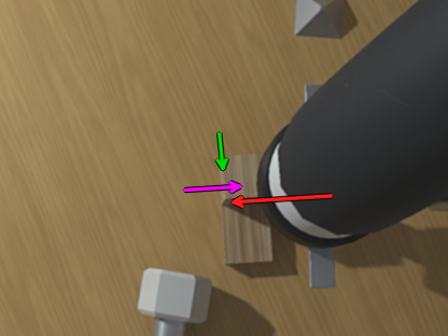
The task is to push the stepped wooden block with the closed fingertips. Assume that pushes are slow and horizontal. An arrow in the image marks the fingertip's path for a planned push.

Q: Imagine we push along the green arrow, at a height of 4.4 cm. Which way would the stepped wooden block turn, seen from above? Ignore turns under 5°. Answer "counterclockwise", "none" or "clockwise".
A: counterclockwise
